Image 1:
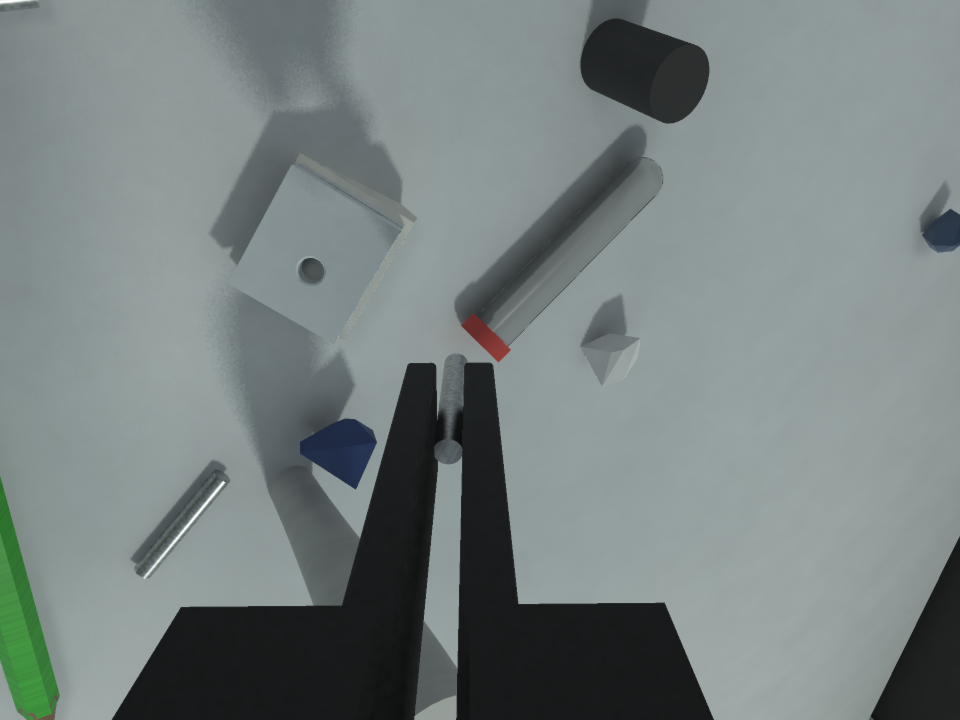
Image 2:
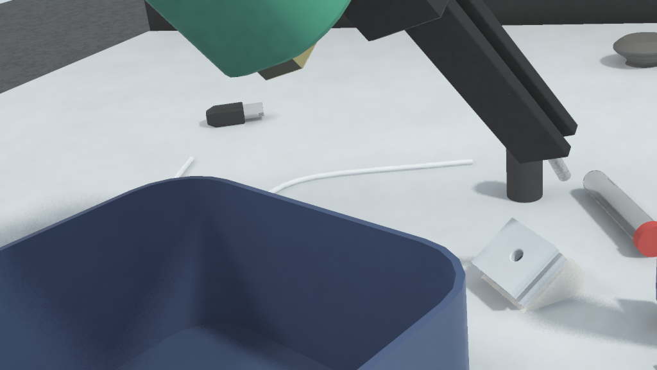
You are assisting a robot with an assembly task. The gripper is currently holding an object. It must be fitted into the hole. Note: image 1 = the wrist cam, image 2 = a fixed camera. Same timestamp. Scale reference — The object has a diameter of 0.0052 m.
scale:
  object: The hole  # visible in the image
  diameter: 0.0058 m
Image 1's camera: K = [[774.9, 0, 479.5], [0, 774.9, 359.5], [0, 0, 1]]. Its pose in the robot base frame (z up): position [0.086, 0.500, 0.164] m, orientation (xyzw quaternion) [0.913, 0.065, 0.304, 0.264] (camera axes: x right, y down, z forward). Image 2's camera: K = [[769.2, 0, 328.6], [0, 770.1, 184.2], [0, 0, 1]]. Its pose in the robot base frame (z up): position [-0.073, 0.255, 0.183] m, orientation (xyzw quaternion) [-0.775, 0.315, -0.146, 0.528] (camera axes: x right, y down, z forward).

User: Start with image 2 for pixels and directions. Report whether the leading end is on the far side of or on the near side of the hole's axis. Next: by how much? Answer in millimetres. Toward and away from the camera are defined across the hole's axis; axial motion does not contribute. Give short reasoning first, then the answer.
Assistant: Image 2: leading end at [564, 176], hole at [516, 255]
Image 1: leading end at [456, 364], hole at [310, 271]
Let g be the gap along the axis, d the offset away from image 2's camera, and s the offset to the right in image 2
s ≈ 36.2 mm
In image 2 it looks 10.3 mm out along the axis: 0.73 g + 0.68 d - 0.05 s = 10.3
In image 1 it looks -10.4 mm out along the axis: 0.26 g - 0.96 d - 0.14 s = -10.4
Solving: g = 9.1 mm, d = 8.0 mm
Answer: 8.0 mm to the far side
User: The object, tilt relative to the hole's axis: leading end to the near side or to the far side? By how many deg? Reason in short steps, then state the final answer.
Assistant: If it were straight, the object would be seen about 49° from end-on
It's seen about 42° from end-on
Its rear end leans 49 - 42 = 7° to the near side, so its leading end points to the far side
Answer: 7° to the far side
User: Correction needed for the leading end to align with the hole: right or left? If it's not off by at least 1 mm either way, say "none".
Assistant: left
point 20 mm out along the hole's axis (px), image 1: [290, 288]
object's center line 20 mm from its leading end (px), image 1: [452, 409]
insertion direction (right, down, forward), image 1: [-0.01, -0.28, 0.96]
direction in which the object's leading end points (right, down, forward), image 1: [0.01, -0.43, 0.90]
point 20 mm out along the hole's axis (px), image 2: [490, 228]
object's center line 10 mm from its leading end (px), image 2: [556, 161]
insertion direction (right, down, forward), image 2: [0.64, 0.59, 0.50]
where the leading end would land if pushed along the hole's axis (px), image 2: [575, 189]
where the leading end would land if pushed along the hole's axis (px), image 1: [456, 353]
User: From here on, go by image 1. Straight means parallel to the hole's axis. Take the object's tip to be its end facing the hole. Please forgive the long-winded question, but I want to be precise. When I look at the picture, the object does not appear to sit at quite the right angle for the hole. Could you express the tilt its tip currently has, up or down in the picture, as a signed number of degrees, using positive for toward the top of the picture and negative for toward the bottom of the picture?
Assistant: +10°
